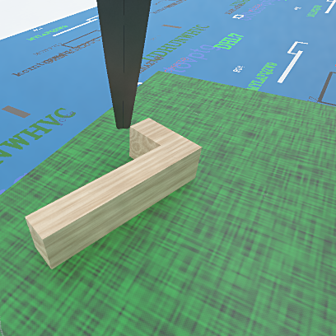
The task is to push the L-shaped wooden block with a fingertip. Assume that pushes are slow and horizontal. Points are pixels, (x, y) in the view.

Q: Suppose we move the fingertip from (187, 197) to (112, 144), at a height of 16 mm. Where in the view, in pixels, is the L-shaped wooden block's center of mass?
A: (130, 182)

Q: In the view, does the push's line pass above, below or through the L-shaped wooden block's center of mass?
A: Above it

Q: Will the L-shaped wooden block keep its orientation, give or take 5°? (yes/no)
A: no
